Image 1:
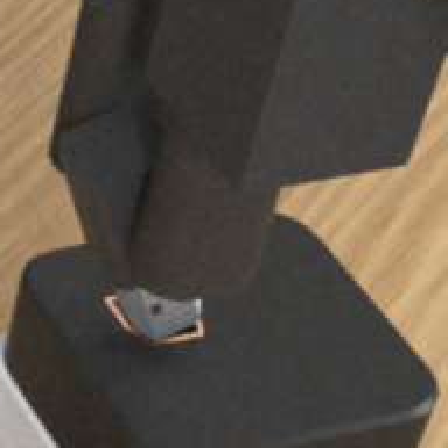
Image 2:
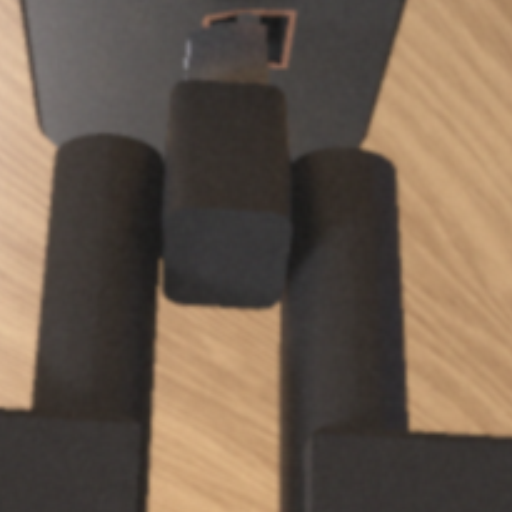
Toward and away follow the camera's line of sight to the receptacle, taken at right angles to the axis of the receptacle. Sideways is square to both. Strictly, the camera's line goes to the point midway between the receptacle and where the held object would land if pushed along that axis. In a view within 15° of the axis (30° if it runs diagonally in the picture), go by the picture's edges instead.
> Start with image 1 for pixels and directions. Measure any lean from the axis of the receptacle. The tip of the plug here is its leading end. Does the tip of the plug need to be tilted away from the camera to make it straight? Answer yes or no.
no

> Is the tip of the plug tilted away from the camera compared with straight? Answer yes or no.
yes

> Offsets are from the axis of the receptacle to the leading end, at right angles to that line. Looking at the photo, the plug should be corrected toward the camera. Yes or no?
No

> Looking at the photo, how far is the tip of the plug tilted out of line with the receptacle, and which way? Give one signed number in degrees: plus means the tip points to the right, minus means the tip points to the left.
18.1°
